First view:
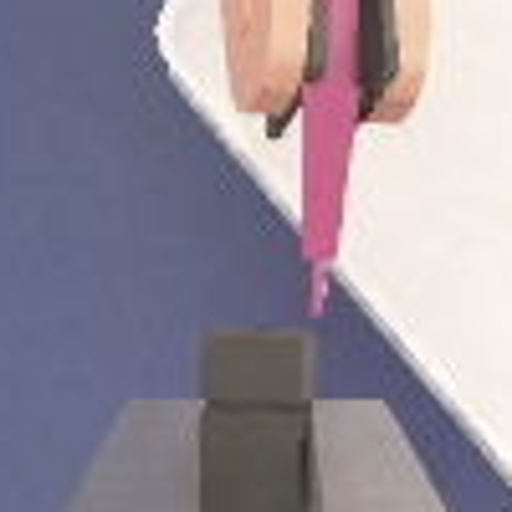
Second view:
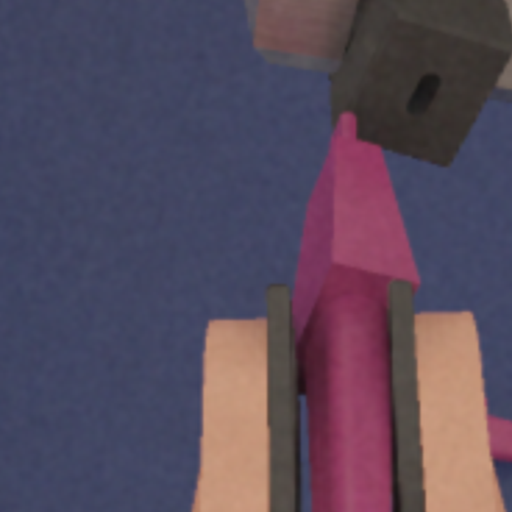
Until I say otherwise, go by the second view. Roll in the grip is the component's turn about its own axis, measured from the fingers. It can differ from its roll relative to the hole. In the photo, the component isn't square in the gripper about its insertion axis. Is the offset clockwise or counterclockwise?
Clockwise
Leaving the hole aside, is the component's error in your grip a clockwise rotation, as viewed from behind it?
Yes
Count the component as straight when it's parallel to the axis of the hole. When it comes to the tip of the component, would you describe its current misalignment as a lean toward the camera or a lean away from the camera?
Away
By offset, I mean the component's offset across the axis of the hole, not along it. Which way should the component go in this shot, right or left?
It should go right.
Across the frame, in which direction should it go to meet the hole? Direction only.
right
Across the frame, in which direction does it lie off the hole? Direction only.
left
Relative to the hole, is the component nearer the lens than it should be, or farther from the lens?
Farther
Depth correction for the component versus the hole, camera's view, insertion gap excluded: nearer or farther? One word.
nearer
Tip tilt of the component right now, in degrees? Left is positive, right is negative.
-2°
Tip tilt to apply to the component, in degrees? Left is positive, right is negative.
+2°
